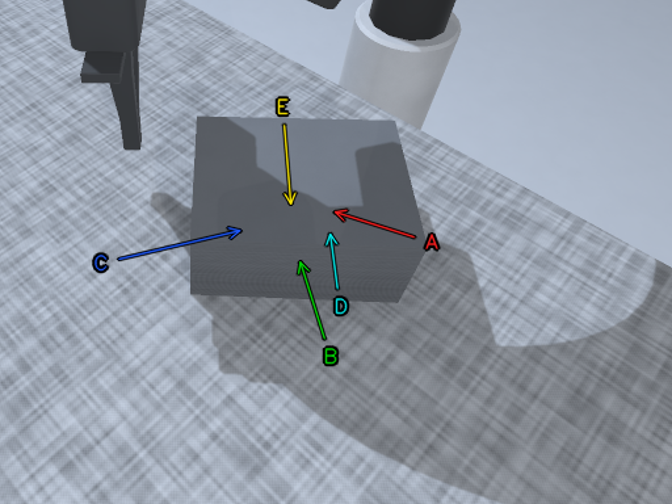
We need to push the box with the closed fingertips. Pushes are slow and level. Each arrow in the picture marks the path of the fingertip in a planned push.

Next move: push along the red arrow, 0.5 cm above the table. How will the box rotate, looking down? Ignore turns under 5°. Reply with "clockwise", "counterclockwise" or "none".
counterclockwise
